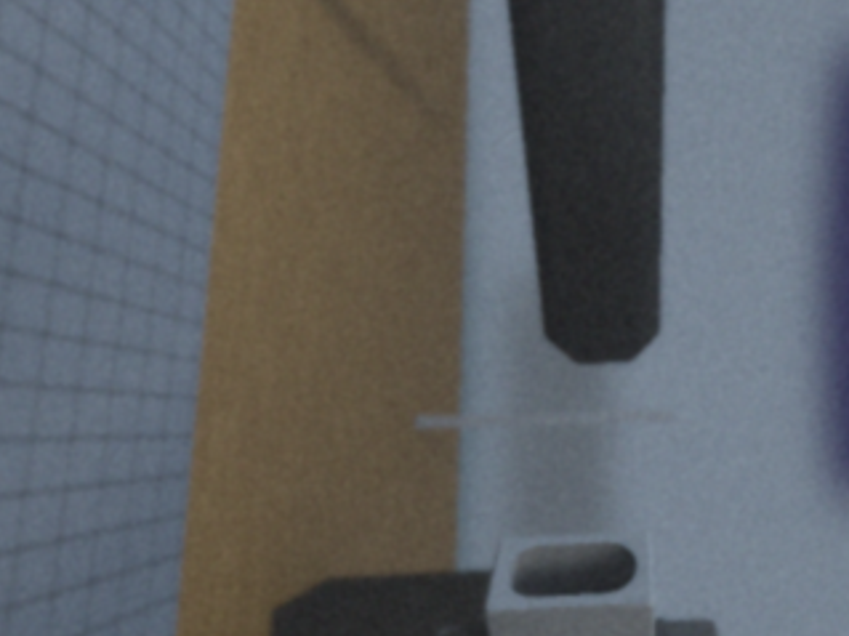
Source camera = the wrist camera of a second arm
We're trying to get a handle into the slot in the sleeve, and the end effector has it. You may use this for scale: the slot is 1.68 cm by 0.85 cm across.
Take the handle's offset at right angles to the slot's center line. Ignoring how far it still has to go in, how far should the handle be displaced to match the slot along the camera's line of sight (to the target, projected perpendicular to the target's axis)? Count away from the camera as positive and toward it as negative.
-9.8 mm
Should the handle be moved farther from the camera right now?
No
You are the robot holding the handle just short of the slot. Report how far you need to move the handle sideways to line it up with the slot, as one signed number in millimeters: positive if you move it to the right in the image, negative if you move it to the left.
-5.9 mm
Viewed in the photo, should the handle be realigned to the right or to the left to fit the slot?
Left
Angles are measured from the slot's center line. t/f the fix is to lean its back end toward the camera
false
